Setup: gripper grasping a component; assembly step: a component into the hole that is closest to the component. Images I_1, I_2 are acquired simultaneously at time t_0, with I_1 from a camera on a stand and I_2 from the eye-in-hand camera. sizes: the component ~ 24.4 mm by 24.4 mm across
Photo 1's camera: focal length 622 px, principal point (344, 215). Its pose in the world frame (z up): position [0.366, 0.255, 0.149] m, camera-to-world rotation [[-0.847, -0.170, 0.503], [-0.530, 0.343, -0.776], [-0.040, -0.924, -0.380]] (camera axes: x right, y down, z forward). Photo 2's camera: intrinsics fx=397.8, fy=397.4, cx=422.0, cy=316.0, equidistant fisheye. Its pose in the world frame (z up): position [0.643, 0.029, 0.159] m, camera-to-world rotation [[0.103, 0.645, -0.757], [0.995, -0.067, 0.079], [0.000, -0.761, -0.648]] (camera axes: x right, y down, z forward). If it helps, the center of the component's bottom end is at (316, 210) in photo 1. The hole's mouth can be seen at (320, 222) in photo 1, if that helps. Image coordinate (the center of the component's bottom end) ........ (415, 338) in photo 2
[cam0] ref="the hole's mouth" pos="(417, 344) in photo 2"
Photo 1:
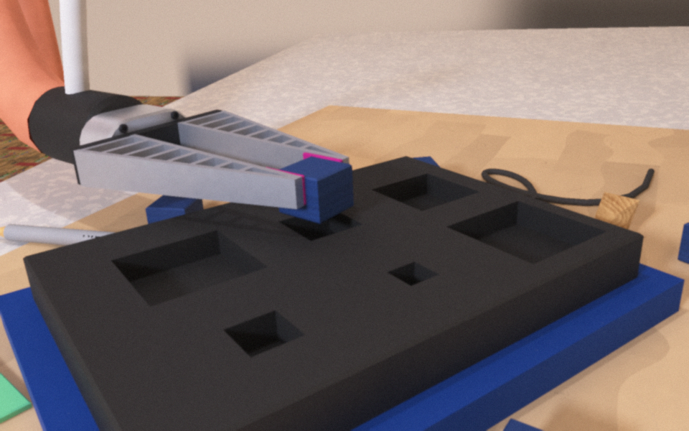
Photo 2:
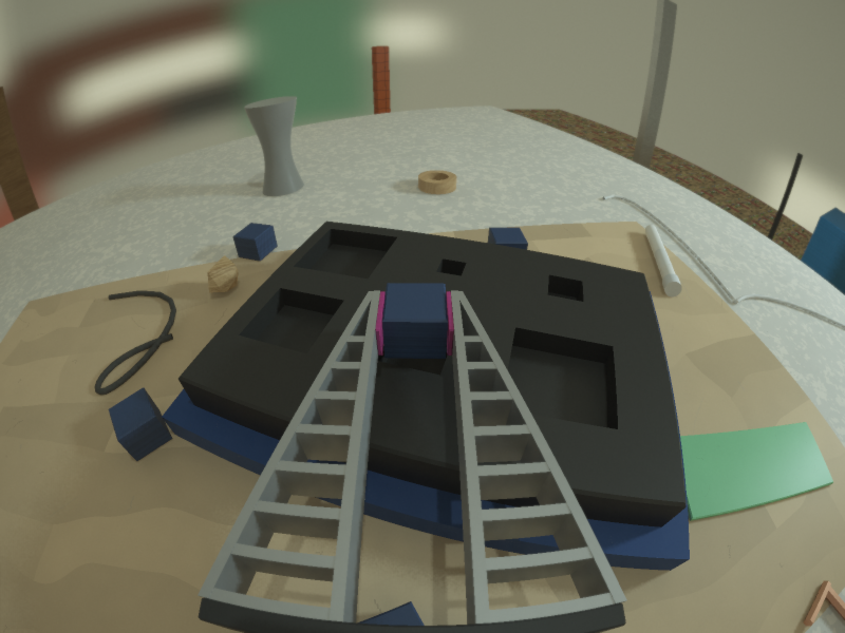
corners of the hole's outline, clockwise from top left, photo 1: (278, 221), (328, 206), (363, 224), (310, 241)
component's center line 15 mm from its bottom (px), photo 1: (314, 179)
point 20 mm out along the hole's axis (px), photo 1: (317, 181)
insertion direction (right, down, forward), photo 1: [0.04, 0.92, 0.38]
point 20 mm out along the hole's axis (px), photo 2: (416, 309)
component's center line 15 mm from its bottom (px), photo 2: (415, 311)
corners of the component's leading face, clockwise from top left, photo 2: (390, 321), (441, 321), (443, 358), (386, 358)
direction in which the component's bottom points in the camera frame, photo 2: [-0.01, 0.76, 0.65]
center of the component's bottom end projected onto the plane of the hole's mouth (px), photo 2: (415, 348)
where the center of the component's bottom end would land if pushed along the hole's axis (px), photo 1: (317, 221)

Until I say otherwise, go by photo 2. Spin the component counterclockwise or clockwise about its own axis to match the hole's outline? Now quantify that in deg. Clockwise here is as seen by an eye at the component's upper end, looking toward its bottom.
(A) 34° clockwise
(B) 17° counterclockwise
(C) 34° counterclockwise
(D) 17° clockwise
D

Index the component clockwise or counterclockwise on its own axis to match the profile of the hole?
clockwise

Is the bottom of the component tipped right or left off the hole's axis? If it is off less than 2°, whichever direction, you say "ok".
ok

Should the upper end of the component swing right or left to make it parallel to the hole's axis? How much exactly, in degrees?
1° left

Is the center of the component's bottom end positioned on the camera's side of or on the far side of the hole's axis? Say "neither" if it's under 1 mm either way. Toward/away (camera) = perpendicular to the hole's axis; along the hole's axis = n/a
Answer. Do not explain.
camera's side

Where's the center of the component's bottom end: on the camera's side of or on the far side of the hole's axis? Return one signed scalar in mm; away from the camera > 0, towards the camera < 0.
-2.2

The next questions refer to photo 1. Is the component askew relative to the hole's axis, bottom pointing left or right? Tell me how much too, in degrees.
0°

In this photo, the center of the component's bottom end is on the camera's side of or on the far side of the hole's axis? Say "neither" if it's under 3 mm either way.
neither

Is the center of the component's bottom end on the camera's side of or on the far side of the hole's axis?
far side

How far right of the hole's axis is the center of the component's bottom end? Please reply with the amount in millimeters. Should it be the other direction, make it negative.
-1.2

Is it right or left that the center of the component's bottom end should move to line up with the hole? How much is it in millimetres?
1.2 mm right
